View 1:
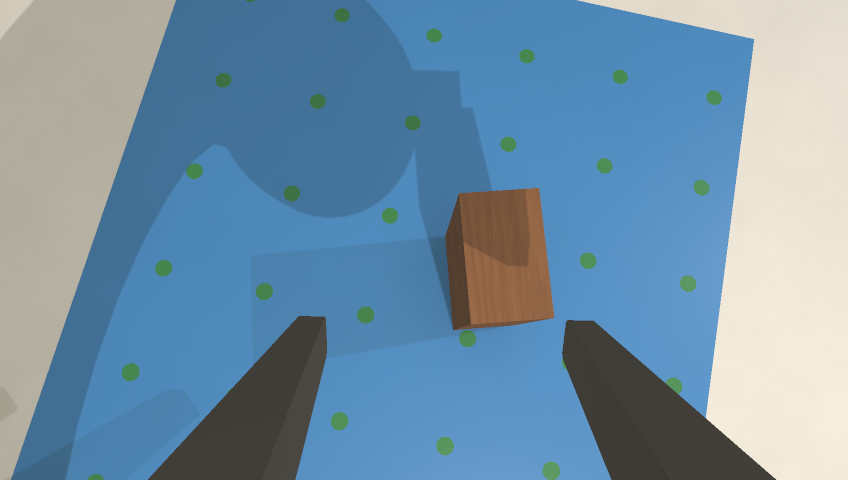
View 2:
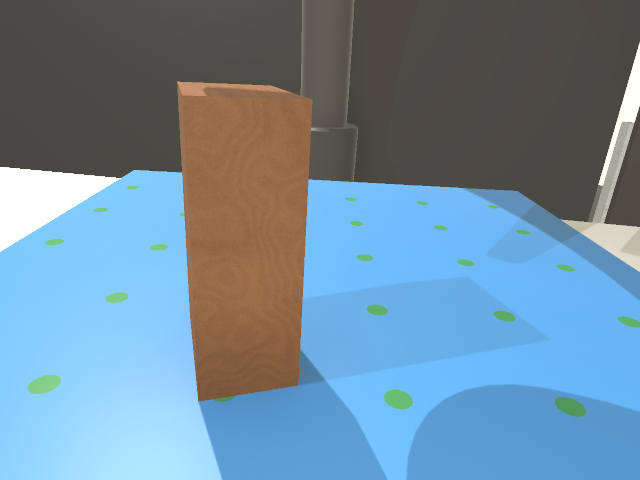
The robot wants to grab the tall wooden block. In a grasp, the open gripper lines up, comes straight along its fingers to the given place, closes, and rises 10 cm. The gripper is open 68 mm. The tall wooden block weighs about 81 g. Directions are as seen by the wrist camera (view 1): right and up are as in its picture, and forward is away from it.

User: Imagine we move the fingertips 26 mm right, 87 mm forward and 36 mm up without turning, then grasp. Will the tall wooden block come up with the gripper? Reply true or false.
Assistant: true

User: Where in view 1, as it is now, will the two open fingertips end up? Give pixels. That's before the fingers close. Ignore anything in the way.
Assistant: (419, 219) and (573, 222)

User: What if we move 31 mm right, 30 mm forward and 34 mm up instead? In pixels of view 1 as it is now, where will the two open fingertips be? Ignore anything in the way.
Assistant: (432, 218) and (631, 222)

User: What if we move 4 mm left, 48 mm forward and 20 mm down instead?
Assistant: (336, 365) and (519, 368)

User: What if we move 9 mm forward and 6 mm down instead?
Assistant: (331, 347) and (556, 350)

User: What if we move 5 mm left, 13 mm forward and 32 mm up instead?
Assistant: (317, 224) and (536, 228)

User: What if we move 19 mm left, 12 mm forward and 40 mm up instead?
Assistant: (272, 196) and (494, 200)

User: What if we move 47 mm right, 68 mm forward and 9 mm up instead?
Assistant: (470, 282) and (636, 285)

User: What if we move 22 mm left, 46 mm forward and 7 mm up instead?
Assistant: (288, 293) and (473, 296)

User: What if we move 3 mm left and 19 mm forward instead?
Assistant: (325, 324) and (538, 327)
